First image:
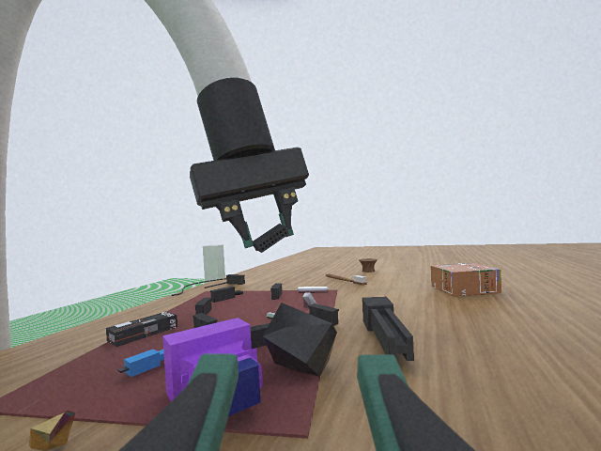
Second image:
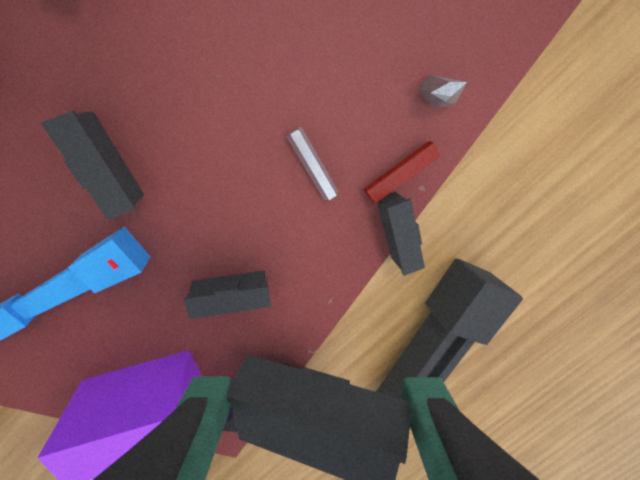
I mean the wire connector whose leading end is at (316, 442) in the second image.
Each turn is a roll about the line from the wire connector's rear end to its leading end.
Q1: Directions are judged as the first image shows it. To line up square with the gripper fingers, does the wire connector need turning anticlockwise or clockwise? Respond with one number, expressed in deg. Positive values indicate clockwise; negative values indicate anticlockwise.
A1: 18.9

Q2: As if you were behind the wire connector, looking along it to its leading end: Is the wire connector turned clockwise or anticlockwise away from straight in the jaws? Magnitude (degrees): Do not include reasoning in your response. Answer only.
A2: Clockwise, 18.9°

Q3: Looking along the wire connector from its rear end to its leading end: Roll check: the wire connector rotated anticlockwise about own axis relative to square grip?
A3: No
